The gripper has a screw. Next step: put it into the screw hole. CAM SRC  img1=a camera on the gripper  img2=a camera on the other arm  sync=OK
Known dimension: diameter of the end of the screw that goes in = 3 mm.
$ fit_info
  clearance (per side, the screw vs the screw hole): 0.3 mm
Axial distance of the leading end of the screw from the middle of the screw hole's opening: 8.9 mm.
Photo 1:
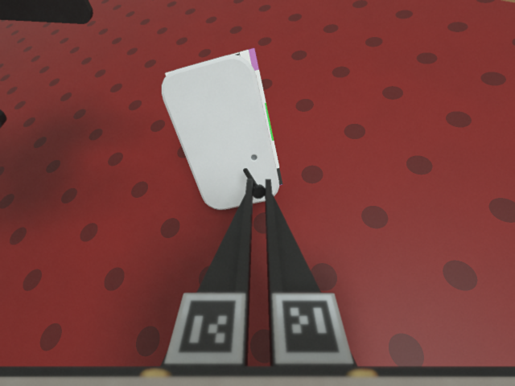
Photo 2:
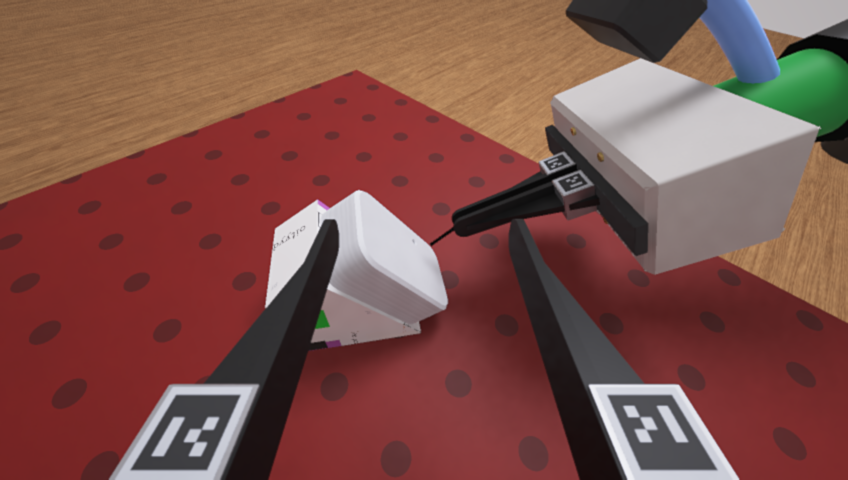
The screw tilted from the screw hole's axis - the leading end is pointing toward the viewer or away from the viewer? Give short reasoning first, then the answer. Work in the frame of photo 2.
If it were straight, the screw would be seen about 72° from end-on
It's seen about 90° from end-on
Its tail end leans 90 - 72 = 18° away from the viewer, so its leading end points toward the viewer
=> Toward

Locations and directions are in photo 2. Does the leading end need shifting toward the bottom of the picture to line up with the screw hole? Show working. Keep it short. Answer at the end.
Leading end at (430, 245), screw hole at (414, 242)
Gap along the axis ≈ 8.9 mm
Pushed straight in, it lands at (418, 251)
Its miss has a component of 10.1 px toward the bottom of the picture
Scale that way ≈ 1.54 px/mm
Offset = 10.1 / 1.54 = 6.6 mm
=> No

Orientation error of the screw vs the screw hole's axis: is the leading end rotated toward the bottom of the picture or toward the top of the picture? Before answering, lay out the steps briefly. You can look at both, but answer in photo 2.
Leading end at (430, 245)
10 mm back along its center line: (443, 236)
If it were straight, that would be at (443, 237)
The difference has a component of 1.7 px toward the top of the picture
At about 1.58 px/mm, that's 1.7 / 1.58 = 1.1 mm
Its tail end leans asin(1.1 / 10) = 6° that way, so its leading end points toward the bottom of the picture
=> Down
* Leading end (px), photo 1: (245, 170)
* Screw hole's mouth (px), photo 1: (254, 157)
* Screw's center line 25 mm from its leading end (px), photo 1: (258, 191)
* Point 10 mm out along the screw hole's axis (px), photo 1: (253, 163)
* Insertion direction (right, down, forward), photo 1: [0.00, -0.45, 0.89]
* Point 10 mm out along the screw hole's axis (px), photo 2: (427, 235)
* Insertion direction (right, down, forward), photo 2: [-0.83, 0.46, 0.32]
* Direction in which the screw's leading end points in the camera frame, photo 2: [-0.82, 0.57, 0.00]
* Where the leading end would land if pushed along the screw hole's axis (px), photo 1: (246, 164)
